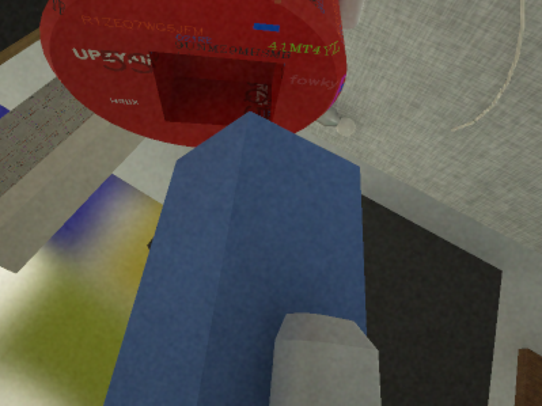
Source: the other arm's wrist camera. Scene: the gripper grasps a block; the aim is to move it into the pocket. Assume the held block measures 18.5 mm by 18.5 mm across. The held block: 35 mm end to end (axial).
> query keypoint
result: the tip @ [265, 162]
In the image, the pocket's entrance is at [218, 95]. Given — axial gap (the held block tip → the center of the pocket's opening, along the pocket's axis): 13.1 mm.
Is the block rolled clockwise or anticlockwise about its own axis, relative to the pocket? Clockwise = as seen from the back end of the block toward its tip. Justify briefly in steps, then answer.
Across its tip, its midline runs from [208, 138] to [313, 183]
Matched to the pocket, that would run from [199, 153] to [329, 171]
So it's rolled about 31° clockwise
Answer: Clockwise

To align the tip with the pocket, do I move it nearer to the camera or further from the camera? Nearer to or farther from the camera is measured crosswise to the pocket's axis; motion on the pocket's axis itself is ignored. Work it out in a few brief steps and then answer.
Tip at [265, 162], pocket at [218, 95]
Gap along the axis ≈ 13.1 mm
Pushed straight in, it lands at [267, 87]
Its miss has a component of 11.7 px nearer to the camera
Scale that way ≈ 3.49 px/mm
Offset = 11.7 / 3.49 = 3.4 mm
Answer: Further

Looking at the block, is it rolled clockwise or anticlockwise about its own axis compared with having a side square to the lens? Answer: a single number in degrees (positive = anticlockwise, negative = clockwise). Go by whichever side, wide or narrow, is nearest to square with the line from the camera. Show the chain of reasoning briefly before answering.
Across its tip, its midline runs from [208, 138] to [313, 183]
Square to the camera, that would run from [199, 154] to [330, 170]
So it's rolled about 34° clockwise
Answer: -34

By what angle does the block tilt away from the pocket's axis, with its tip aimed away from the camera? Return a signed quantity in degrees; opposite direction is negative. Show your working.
If it were straight, the block would be seen about 66° from end-on
It's seen about 65° from end-on
Its back end leans 66 - 65 = 1° nearer to the camera, so its tip points further from the camera
Answer: 1

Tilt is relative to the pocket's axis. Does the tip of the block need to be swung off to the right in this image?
No.

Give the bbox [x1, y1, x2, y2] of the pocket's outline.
[148, 51, 285, 128]

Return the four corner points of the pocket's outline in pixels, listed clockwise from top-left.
[148, 51], [285, 63], [270, 128], [165, 121]

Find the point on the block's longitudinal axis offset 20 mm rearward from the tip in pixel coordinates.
[243, 333]

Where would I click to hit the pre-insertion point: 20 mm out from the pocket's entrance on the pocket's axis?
[203, 217]

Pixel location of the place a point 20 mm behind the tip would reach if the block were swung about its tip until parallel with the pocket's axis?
[260, 334]
